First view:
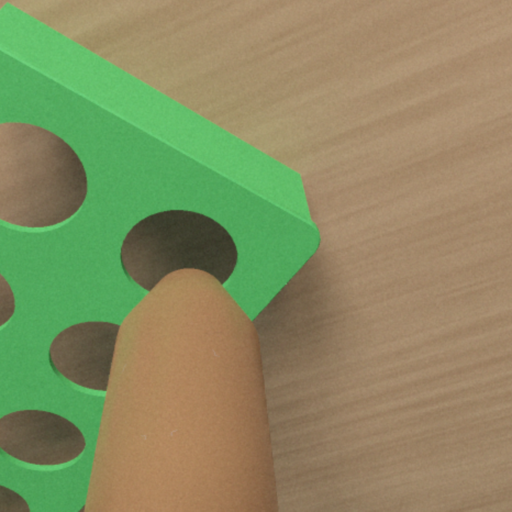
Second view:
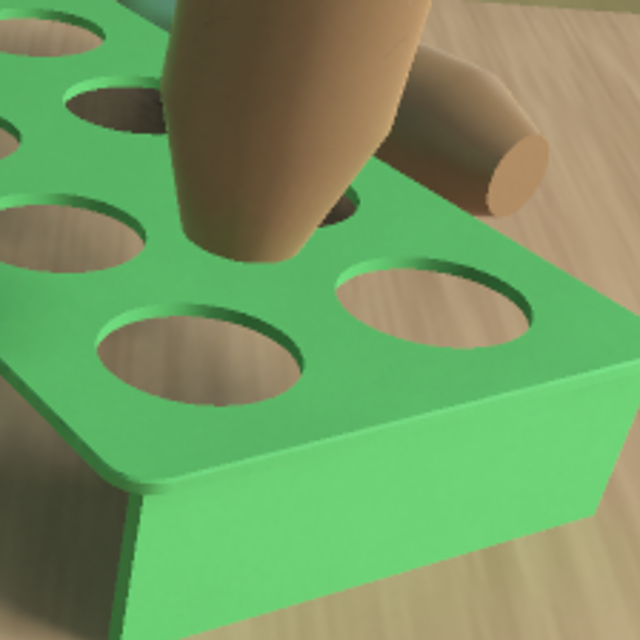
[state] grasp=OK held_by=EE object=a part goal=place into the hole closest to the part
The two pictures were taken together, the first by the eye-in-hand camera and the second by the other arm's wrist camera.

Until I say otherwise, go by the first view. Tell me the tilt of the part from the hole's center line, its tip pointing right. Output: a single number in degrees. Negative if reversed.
0

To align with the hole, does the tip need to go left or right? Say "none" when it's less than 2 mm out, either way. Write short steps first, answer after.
Tip at (189, 298), hole at (179, 259)
Gap along the axis ≈ 18.9 mm
Pushed straight in, it lands at (191, 246)
Its miss has a component of 11.9 px right
Scale that way ≈ 4.19 px/mm
Offset = 11.9 / 4.19 = 2.8 mm
=> left

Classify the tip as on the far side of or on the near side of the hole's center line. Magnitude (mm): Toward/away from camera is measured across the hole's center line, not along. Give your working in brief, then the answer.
The first view: tip at (189, 298), hole at (179, 259)
The second view: tip at (241, 233), hole at (199, 352)
Let g be the gap along the axis, d the offset away from the first view's camera, and s the offset to the right in the first view
s ≈ 2.8 mm
In the first view it looks 8.1 mm out along the axis: 0.6 g + 0.8 d - 0.01 s = 8.1
In the second view it looks 14.8 mm out along the axis: 0.89 g + 0.18 d - 0.43 s = 14.8
Solving: g = 18.8 mm, d = -3.9 mm
=> 3.9 mm to the near side
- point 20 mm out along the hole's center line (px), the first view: (175, 315)
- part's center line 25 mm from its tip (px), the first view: (186, 381)
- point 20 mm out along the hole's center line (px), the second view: (224, 208)
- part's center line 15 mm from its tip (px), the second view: (272, 113)
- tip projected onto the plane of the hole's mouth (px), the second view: (216, 369)

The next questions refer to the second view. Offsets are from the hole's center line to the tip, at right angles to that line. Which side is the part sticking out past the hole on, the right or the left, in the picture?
right
